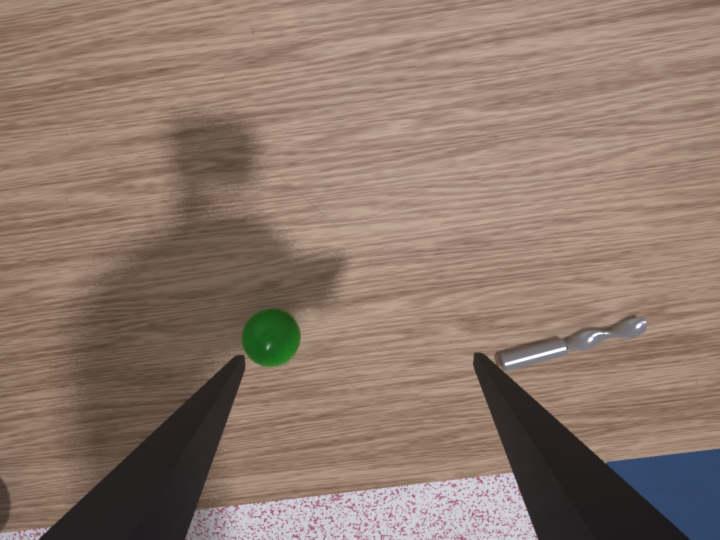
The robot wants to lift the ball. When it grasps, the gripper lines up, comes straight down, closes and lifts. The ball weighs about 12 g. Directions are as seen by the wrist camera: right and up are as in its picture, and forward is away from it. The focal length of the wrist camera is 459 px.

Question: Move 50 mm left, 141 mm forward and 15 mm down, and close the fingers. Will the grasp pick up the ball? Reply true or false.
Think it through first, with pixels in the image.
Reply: Open fingertips: (218, 338) and (324, 337)
Their height above the table: 20 mm
Way in: clear.
The fingers overlap it by 14 mm from their tips.
Width at the pads: 32 mm
Once gripped, the pads press on it about 10° from head-on.
Weight: about 12 g
Center of mass: (271, 337), 2 mm horizontally from the middle of where it's gripped
The pads can hold that.
Answer: true
